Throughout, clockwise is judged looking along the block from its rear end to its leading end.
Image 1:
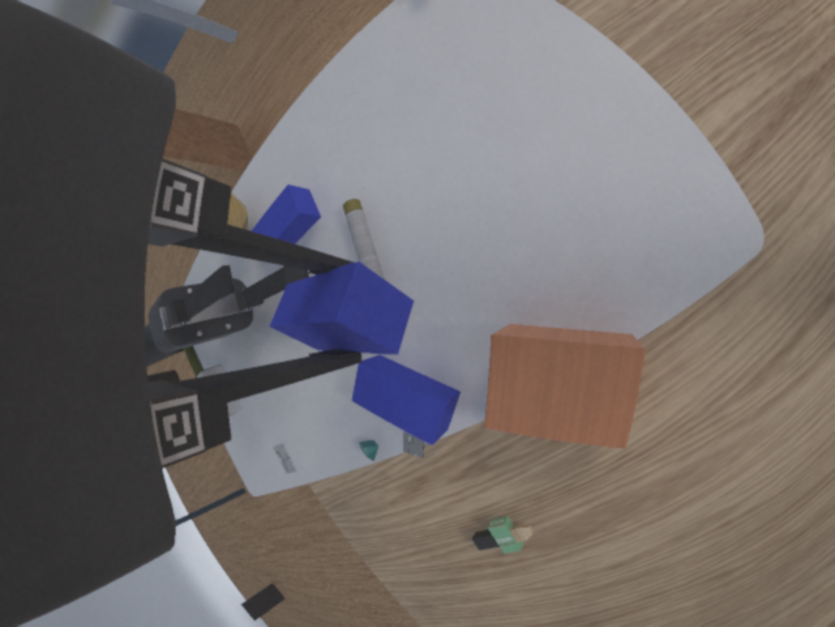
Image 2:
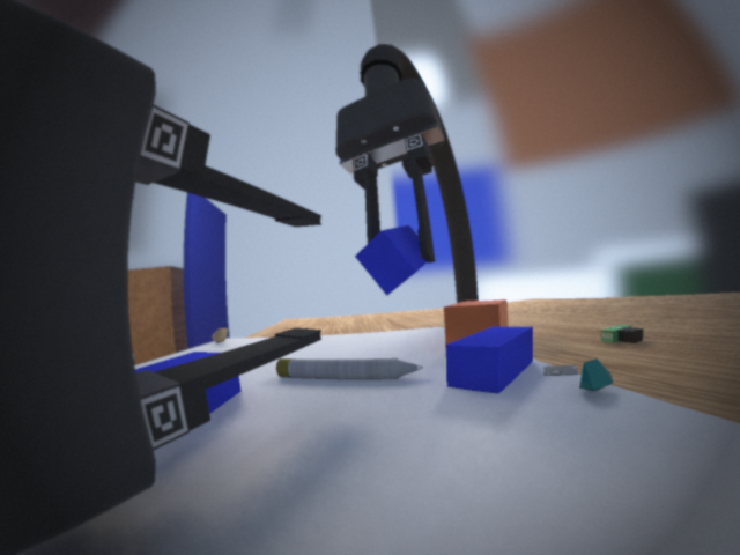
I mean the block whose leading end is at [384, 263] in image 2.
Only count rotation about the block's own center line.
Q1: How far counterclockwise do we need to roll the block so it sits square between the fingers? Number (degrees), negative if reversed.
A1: 26
